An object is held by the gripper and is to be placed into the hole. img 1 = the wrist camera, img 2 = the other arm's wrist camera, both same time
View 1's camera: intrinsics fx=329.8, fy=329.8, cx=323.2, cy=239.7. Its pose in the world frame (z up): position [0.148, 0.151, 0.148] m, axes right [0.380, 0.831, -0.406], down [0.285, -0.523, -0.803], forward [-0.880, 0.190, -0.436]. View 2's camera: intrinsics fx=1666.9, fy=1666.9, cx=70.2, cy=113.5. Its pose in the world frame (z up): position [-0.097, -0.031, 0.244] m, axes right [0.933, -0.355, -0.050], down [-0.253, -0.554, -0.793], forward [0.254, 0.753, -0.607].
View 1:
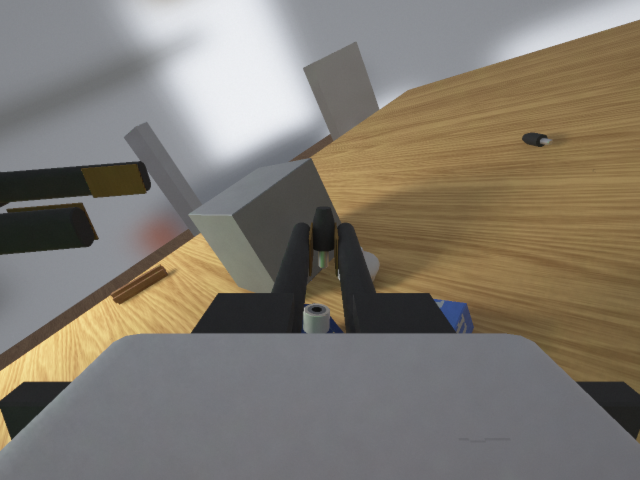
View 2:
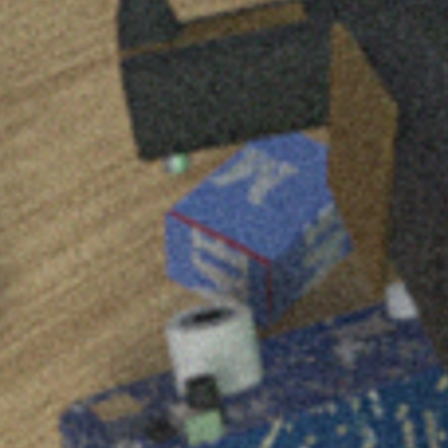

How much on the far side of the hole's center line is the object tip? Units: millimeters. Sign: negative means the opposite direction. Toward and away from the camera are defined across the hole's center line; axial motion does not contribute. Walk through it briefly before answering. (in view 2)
View 2: tip at [178, 171], hole at [207, 317]
View 1: tip at [323, 267], hole at [316, 309]
Let g be the gap along the axis, d the offset away from view 2's camera, and s the offset to the right in view 2
s ≈ 0.3 mm
In view 2 it looks 25.9 mm out along the axis: 0.95 g + 0.31 d = 25.9
In view 1 it looks 2.9 mm across the axis (right is positive): 1.0 d + 0.07 s = 2.9
Solving: g = 26.3 mm, d = 2.9 mm
So: 2.9

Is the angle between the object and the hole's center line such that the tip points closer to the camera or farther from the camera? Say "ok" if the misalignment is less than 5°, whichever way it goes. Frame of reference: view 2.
ok
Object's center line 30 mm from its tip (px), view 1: [323, 213]
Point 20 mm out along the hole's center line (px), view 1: [318, 277]
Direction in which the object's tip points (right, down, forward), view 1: [0.00, 0.96, 0.29]
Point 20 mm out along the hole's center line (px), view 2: [184, 209]
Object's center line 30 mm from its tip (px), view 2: [143, 6]
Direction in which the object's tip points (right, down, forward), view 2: [0.22, 0.95, 0.21]
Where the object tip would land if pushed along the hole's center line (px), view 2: [208, 311]
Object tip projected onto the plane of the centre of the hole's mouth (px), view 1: [321, 309]
